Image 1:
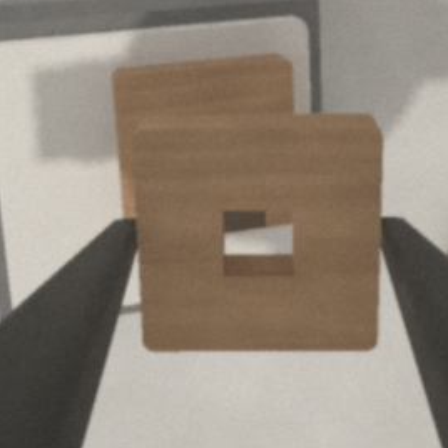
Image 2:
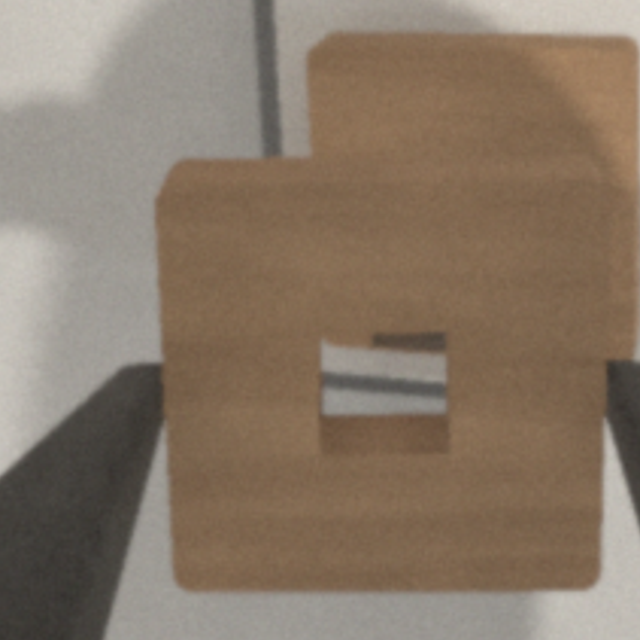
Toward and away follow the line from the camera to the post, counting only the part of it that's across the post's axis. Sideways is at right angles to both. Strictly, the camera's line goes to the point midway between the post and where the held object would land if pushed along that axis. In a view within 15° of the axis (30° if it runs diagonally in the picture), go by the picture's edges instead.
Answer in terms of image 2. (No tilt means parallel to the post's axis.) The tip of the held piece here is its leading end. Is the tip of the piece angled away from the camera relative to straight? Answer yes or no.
yes
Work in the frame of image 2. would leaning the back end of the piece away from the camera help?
yes
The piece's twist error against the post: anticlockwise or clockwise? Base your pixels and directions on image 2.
The twist error is clockwise.
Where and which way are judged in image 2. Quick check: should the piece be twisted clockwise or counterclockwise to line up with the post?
counterclockwise
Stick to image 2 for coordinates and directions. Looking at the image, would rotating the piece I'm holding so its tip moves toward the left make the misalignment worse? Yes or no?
Yes
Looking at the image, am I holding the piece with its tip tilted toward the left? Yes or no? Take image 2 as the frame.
Yes
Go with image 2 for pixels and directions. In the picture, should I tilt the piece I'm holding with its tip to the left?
No
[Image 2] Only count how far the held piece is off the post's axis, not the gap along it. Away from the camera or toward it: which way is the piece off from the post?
away
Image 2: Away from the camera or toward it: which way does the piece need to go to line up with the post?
toward
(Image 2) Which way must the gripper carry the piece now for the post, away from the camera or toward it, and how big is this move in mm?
Toward the camera, 1 mm.
